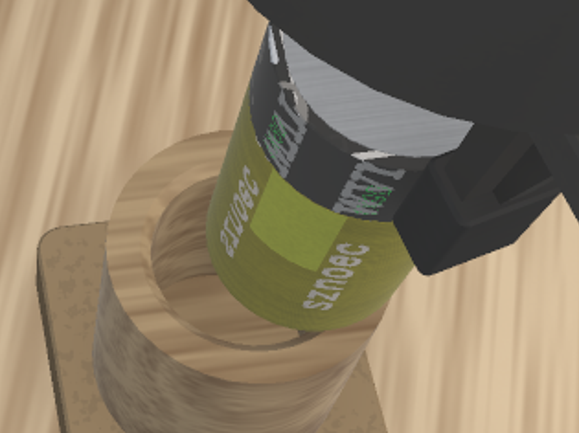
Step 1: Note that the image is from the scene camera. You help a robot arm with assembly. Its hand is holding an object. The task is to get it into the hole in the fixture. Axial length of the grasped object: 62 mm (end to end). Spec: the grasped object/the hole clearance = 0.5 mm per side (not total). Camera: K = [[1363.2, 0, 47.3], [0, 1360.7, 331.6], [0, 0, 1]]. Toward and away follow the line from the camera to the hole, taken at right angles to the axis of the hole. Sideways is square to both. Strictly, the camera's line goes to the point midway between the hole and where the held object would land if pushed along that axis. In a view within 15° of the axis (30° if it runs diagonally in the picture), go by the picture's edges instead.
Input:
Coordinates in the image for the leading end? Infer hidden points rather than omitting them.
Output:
(307, 234)

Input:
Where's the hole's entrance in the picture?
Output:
(250, 250)

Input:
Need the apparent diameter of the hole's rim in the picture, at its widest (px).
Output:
199 px

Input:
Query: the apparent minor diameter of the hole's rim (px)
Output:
170 px

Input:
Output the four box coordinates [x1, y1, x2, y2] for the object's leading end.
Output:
[205, 142, 409, 331]

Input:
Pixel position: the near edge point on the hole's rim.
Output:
(219, 333)

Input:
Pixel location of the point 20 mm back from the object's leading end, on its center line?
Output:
(334, 184)

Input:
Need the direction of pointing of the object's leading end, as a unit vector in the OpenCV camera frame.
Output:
[-0.01, 0.31, 0.95]

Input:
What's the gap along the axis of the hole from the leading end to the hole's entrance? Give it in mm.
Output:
13.8 mm

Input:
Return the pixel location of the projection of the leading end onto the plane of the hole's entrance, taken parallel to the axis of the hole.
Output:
(291, 274)

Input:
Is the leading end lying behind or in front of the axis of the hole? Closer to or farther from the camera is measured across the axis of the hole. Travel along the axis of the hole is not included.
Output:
in front

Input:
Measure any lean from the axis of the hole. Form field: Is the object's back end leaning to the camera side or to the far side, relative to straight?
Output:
The back end leans 7° to the camera side.

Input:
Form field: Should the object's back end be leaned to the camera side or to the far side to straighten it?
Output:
The back end should be leaned 7° to the far side.

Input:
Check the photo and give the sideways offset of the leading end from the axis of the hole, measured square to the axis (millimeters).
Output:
8.1 mm
